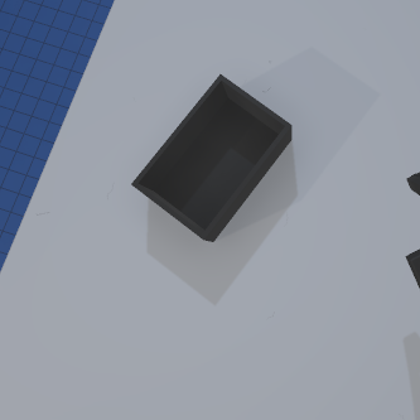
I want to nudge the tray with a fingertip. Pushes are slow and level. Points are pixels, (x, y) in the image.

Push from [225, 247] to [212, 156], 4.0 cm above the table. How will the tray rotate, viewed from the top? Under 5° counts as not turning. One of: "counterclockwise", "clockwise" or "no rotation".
clockwise
